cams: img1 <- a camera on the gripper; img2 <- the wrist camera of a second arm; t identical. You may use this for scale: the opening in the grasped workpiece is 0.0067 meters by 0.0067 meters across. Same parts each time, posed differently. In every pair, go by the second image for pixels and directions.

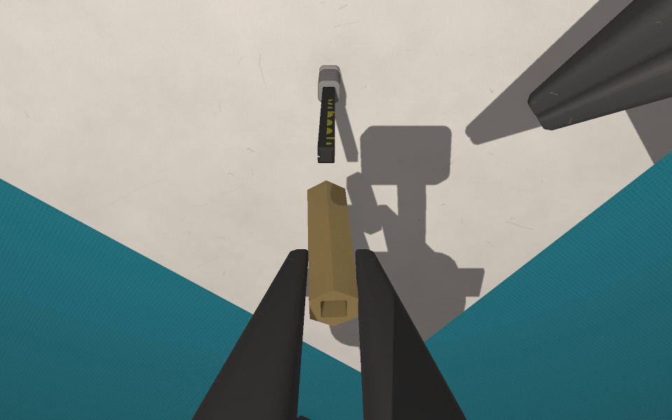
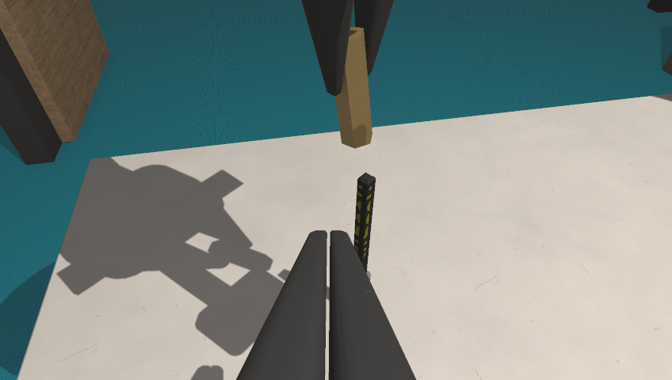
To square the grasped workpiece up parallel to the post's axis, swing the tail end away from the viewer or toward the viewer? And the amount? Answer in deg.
Toward, 1°
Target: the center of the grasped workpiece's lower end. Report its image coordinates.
(357, 139)
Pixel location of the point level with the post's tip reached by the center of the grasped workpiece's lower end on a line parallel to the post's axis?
(355, 171)
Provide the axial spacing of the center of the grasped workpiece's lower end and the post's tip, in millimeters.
18.7 mm

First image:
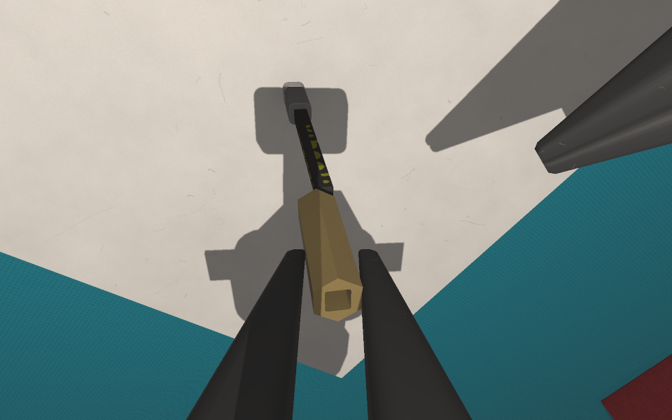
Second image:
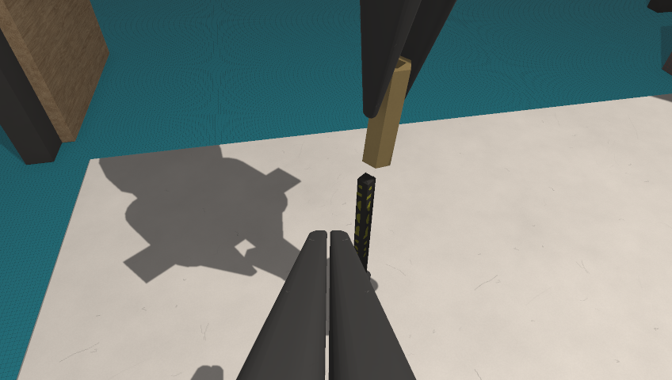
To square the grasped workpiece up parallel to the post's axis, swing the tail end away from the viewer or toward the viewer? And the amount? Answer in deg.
0°
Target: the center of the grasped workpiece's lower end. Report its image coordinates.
(376, 158)
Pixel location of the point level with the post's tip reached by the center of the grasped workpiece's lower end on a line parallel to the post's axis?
(375, 173)
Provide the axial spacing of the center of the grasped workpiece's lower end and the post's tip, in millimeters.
8.8 mm

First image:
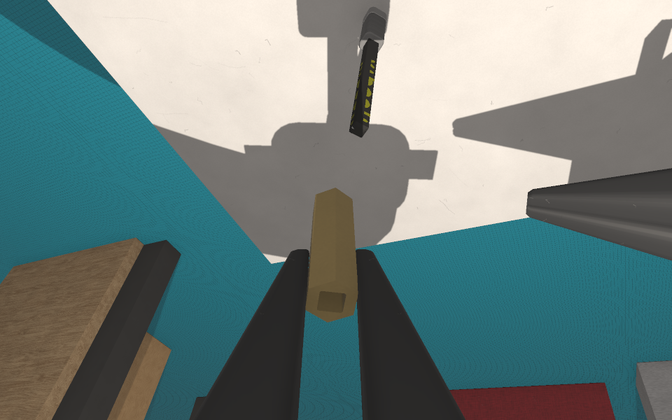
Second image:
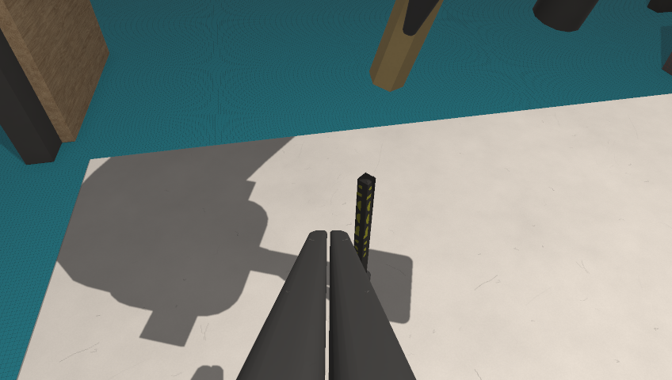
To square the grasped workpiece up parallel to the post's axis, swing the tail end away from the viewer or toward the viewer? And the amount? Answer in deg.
Away, 9°
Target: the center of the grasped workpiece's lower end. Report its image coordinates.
(385, 79)
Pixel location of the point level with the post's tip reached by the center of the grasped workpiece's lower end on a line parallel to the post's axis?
(376, 171)
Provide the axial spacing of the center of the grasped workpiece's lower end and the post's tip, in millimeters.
47.7 mm

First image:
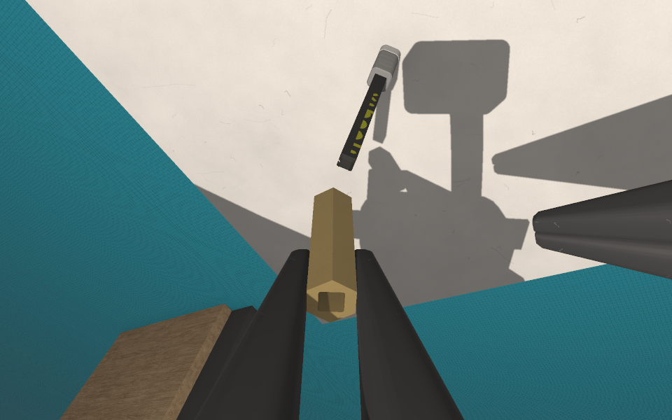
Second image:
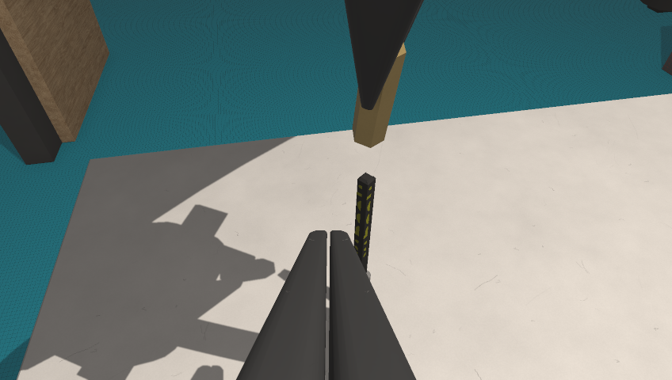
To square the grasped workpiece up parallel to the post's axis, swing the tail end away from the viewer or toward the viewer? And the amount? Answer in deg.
Away, 16°
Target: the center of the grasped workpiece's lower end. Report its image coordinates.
(368, 134)
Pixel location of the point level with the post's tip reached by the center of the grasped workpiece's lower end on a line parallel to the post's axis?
(364, 177)
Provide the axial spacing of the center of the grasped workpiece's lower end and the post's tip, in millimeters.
24.5 mm

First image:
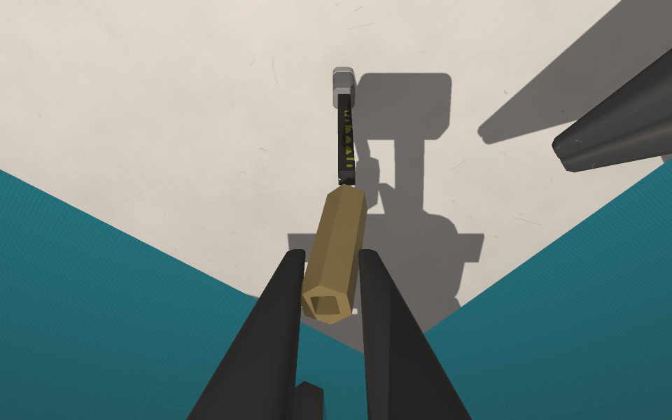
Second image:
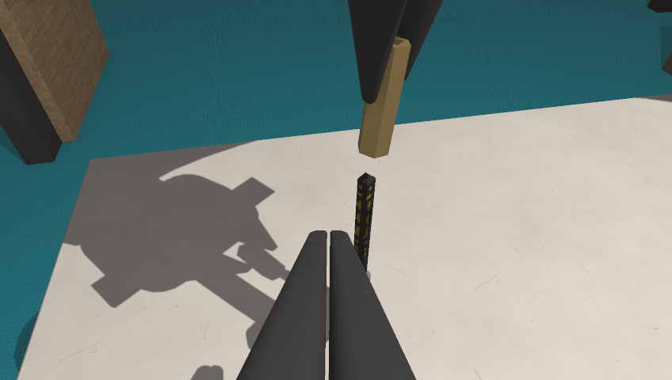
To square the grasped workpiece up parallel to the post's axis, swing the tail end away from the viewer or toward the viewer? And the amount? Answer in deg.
Toward, 7°
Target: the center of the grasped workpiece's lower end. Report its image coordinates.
(372, 149)
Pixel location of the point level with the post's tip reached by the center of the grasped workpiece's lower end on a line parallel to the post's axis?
(370, 178)
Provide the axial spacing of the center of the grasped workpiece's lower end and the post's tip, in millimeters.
16.7 mm

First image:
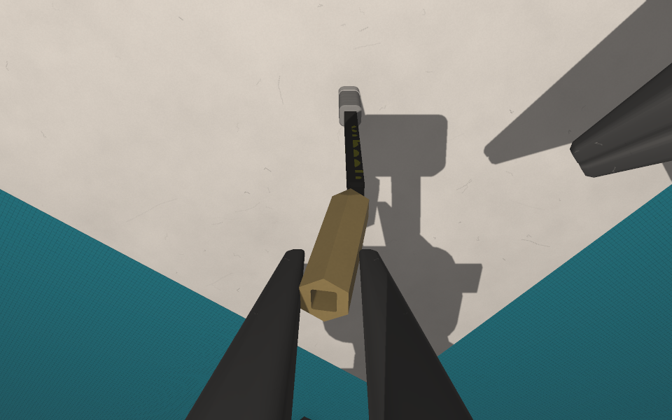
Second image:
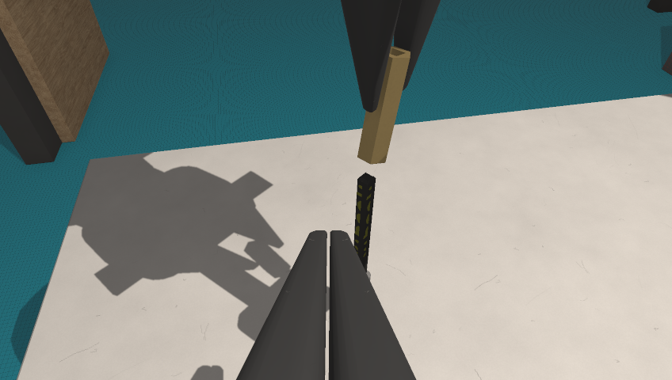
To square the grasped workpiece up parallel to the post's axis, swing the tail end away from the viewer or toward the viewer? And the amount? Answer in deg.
Toward, 8°
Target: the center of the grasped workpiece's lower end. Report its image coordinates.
(372, 156)
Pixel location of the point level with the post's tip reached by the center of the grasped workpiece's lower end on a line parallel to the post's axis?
(370, 174)
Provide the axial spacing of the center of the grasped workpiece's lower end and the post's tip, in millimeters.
11.0 mm
